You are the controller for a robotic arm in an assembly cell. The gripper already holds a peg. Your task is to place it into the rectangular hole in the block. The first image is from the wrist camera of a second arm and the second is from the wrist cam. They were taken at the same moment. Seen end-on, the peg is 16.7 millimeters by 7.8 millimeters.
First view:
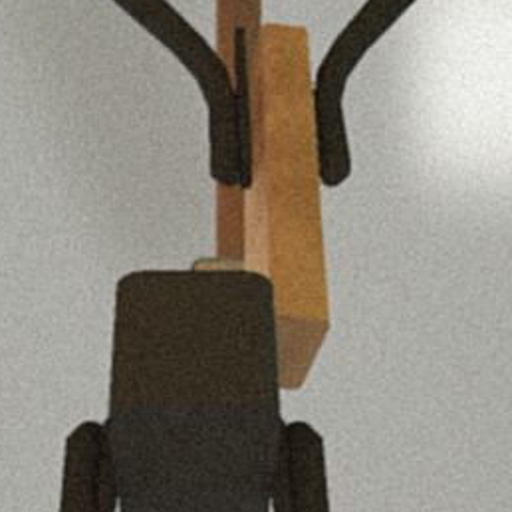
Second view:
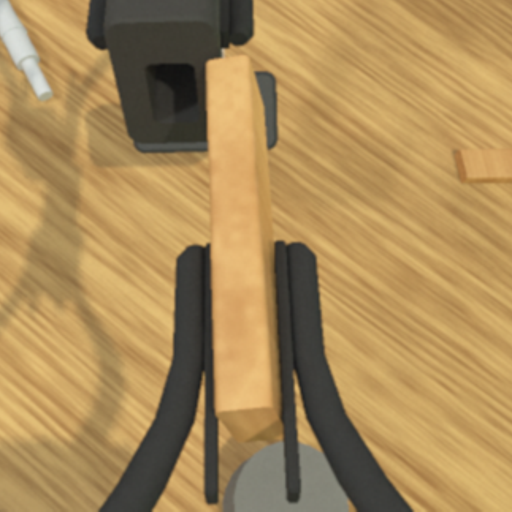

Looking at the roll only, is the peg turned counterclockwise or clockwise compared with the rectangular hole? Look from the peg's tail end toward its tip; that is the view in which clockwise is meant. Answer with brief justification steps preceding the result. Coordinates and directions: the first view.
Across its tip, its midline runs from [258, 351] to [315, 358]
Matched to the rectangular hole, that would run from [257, 354] to [316, 355]
So it's rolled about 10° counterclockwise
Final answer: Counterclockwise
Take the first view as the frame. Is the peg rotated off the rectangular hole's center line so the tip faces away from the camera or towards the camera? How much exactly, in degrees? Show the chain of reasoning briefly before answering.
Tip at [286, 354]
50 mm back along its center line: [276, 102]
If it were straight, that would be at [268, 102]
The difference has a component of 0.4 px away from the camera
At about 4.65 px/mm, that's 0.4 / 4.65 = 0.1 mm
Its tail end leans asin(0.1 / 50) = 0° that way
Final answer: 0°
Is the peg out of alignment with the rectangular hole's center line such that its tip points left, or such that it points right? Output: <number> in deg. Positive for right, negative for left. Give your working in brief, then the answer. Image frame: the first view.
Tip at [286, 354]
50 mm back along its center line: [276, 102]
If it were straight, that would be at [268, 102]
The difference has a component of 7.5 px right
At about 6.12 px/mm, that's 7.5 / 6.12 = 1.2 mm
Its tail end leans asin(1.2 / 50) = 1° that way, so its tip points left
Final answer: -1
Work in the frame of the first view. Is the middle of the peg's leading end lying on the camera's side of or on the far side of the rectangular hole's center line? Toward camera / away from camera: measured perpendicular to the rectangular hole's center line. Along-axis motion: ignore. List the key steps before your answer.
Tip at [286, 354], rectangular hole at [199, 347]
Gap along the axis ≈ 0.3 mm
Pushed straight in, it lands at [286, 356]
Its miss has a component of 12.2 px away from the camera
Scale that way ≈ 4.35 px/mm
Offset = 12.2 / 4.35 = 2.8 mm
Final answer: Far side
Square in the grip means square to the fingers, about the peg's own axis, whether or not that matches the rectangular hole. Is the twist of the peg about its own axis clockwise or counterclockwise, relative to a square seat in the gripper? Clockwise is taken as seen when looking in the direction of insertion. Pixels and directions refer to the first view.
Counterclockwise
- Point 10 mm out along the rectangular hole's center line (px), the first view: [199, 286]
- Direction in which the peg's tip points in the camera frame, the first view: [-0.02, 0.77, -0.63]
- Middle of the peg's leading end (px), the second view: [235, 86]
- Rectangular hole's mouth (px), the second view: [173, 94]
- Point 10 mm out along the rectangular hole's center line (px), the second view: [171, 139]
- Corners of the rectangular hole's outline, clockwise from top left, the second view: [143, 64], [194, 62], [200, 122], [154, 123]
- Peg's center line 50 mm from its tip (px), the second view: [250, 357]
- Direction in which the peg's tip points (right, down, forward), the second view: [-0.04, -0.82, 0.57]
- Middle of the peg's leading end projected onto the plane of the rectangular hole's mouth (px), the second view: [235, 85]
